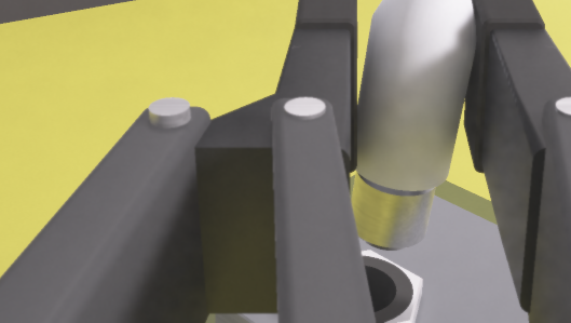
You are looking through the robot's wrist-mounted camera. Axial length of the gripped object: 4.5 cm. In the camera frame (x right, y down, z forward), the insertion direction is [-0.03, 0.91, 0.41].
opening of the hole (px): (356, 288)
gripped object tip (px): (385, 233)
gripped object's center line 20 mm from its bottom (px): (405, 131)
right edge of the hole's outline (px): (396, 290)
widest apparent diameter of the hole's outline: 79 px
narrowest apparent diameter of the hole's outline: 50 px
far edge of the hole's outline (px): (358, 265)
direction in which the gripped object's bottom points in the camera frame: [-0.14, 0.90, 0.41]
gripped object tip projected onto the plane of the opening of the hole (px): (382, 287)
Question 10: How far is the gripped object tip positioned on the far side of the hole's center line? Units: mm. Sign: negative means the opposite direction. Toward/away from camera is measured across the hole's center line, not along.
0.8
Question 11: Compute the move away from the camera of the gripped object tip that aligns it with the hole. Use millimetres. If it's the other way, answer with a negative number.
-0.8
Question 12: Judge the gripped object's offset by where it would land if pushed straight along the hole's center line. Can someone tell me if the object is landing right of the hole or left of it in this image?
It's landing right of it.
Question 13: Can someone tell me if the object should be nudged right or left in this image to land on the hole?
It should be nudged left.
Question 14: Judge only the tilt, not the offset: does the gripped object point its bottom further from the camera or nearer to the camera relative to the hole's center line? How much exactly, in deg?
0.3 degrees further
